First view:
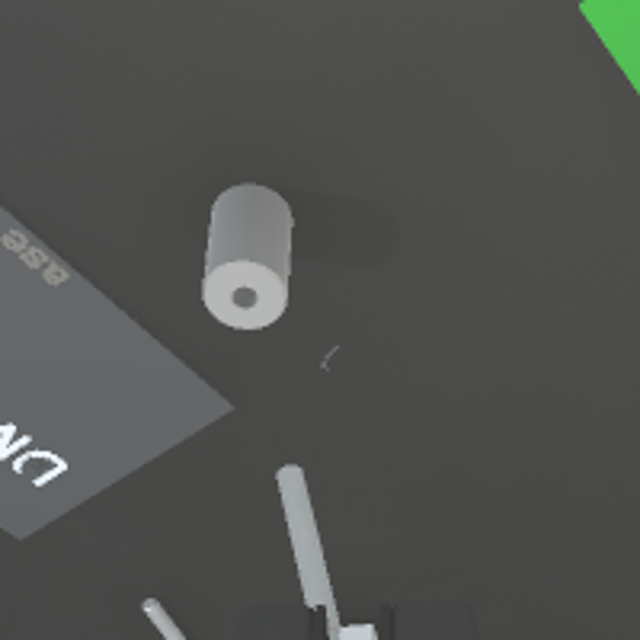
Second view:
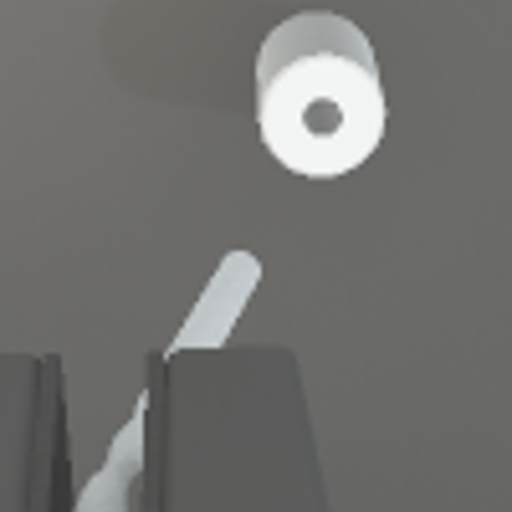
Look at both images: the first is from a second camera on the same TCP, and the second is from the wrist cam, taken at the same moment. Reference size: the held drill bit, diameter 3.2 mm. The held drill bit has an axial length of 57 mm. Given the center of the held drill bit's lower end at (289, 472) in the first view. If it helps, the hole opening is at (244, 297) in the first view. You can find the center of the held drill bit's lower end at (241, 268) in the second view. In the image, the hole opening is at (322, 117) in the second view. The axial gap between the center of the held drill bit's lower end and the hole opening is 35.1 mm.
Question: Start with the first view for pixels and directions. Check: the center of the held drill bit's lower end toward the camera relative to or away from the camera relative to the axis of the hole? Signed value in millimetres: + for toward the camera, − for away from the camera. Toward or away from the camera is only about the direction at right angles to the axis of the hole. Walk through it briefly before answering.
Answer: The first view: leading end at (289, 472), hole at (244, 297)
The second view: leading end at (241, 268), hole at (322, 117)
Let g be the gap along the axis, d the offset away from the first view's camera, and s the offset to the right in the first view
s ≈ 7.4 mm
In the first view it looks 19.7 mm out along the axis: 0.64 g + 0.77 d - 0.02 s = 19.7
In the second view it looks 10.6 mm out along the axis: 0.28 g - 0.92 d - 0.29 s = 10.6
Solving: g = 34.9 mm, d = -3.2 mm
=> 3.2
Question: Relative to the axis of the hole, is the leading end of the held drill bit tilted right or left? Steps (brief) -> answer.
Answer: Leading end at (289, 472)
20 mm back along its center line: (318, 596)
If it were straight, that would be at (281, 601)
The difference has a component of 36.3 px right
At about 8.84 px/mm, that's 36.3 / 8.84 = 4.1 mm
Its back end leans asin(4.1 / 20) = 12° that way, so its leading end points left
=> Left
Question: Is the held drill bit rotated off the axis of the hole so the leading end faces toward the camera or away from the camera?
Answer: Away
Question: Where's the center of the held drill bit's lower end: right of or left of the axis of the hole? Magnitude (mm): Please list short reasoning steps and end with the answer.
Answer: Leading end at (289, 472), hole at (244, 297)
Gap along the axis ≈ 35.1 mm
Pushed straight in, it lands at (300, 283)
Its miss has a component of 54.2 px right
Scale that way ≈ 7.36 px/mm
Offset = 54.2 / 7.36 = 7.4 mm
=> 7.4 mm right
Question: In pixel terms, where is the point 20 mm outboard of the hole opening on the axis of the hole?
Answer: (235, 400)
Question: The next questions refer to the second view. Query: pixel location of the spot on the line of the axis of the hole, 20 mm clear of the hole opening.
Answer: (332, 183)
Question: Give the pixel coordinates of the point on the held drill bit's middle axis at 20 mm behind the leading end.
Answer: (184, 365)
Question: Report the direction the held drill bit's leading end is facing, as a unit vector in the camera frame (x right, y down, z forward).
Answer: [0.25, -0.44, 0.86]
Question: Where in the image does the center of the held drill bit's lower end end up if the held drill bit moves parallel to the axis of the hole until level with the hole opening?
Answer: (238, 141)
